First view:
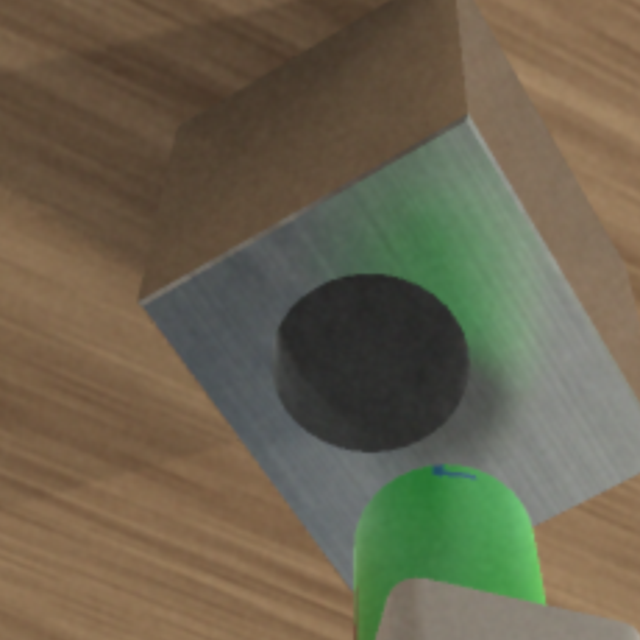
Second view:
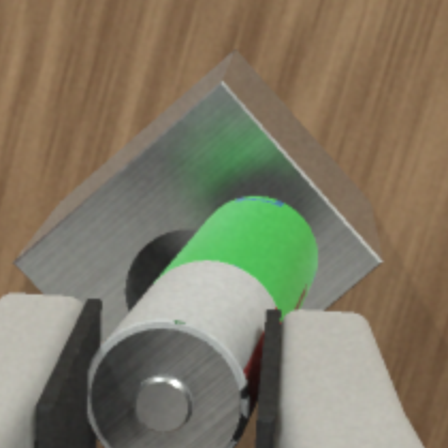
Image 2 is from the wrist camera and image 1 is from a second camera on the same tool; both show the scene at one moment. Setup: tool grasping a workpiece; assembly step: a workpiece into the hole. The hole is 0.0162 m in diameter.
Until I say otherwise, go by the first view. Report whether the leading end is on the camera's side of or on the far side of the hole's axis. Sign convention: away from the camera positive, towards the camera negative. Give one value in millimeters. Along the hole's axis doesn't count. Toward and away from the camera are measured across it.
10.1
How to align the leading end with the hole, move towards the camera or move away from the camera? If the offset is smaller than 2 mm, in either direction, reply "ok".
Towards
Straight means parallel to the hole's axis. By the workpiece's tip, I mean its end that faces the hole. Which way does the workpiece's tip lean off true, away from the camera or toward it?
Away
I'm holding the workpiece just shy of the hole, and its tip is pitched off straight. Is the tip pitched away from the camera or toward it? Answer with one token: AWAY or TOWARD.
AWAY
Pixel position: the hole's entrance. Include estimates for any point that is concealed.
(370, 365)
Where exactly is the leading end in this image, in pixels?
(444, 545)
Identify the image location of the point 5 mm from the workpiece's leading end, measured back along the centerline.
(446, 573)
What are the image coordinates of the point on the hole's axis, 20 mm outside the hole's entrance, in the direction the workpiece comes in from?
(369, 493)
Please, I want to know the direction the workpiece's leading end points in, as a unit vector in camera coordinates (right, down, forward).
[-0.04, -0.46, 0.89]
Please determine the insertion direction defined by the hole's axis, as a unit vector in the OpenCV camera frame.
[-0.03, -0.57, 0.82]
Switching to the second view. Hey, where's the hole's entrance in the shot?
(190, 292)
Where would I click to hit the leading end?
(257, 255)
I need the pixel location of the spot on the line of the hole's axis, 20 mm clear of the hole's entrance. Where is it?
(176, 338)
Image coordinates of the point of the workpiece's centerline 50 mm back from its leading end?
(165, 401)
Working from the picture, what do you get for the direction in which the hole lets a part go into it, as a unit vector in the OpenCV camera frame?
[-0.05, -0.21, 0.98]
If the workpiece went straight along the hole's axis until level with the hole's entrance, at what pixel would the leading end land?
(260, 233)
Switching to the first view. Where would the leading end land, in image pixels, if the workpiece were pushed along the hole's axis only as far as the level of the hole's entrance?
(440, 472)
